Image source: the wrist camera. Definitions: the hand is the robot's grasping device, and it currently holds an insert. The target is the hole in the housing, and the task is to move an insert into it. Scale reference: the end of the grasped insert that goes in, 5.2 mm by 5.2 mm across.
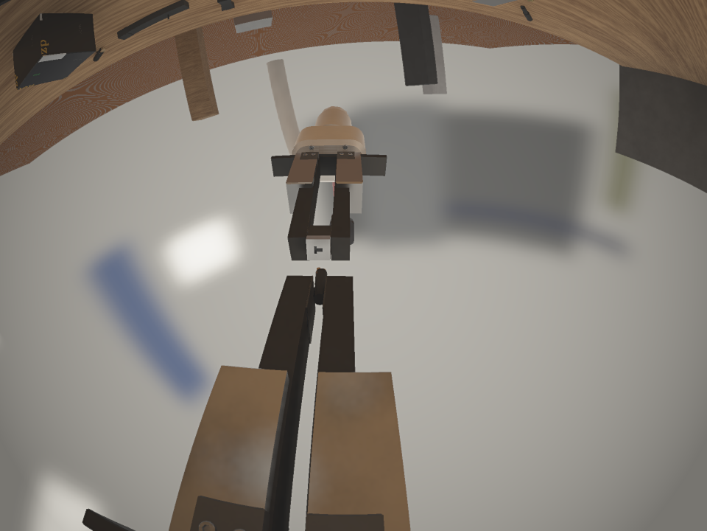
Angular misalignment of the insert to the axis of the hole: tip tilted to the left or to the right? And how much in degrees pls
Left, 2°

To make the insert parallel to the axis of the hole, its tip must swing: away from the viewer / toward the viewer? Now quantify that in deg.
Toward, 1°

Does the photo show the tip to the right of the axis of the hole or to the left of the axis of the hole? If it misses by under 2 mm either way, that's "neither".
Right

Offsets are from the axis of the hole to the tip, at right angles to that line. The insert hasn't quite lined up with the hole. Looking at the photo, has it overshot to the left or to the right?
It has overshot to the right.

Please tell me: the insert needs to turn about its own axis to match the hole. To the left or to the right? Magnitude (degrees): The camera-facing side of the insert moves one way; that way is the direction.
Hard to tell from this view: somewhere between 25° left and 9° right. A closer look or another angle would help.
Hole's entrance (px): (318, 250)
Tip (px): (321, 269)
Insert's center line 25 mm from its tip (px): (320, 295)
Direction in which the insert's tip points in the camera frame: [-0.06, -0.50, 0.86]
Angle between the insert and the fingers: 3°
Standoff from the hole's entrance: 25.2 mm
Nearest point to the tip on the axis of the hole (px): (314, 270)
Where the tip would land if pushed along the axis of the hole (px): (324, 249)
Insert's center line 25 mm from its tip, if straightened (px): (318, 295)
